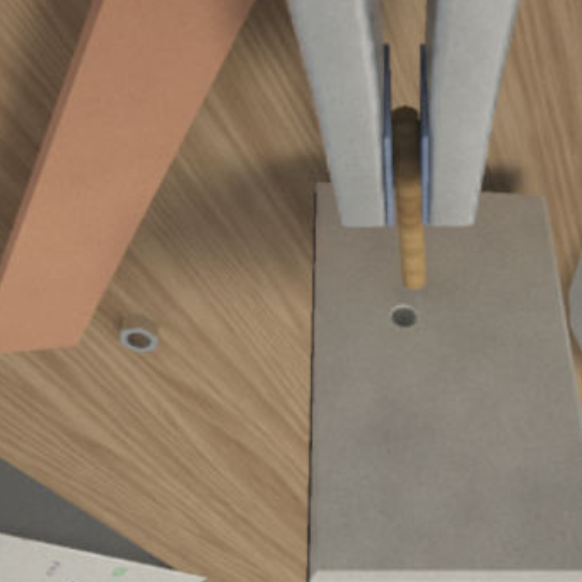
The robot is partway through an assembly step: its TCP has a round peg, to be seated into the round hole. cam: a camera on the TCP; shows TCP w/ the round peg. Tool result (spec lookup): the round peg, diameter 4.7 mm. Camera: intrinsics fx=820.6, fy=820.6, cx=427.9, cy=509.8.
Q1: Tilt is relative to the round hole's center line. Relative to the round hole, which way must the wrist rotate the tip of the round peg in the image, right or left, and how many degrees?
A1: Left, 8 degrees

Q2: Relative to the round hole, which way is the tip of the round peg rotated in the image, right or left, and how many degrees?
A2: Right, 8 degrees

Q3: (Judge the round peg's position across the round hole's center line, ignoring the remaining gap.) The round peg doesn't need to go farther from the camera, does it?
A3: No, it doesn't.

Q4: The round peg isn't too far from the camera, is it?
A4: Yes, it is.

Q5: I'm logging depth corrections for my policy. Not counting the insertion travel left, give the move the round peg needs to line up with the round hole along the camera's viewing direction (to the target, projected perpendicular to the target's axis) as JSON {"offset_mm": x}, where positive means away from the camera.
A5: {"offset_mm": -6.8}

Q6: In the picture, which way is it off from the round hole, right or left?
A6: right

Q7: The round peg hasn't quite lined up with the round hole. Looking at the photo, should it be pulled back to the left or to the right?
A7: It should be pulled back to the left.
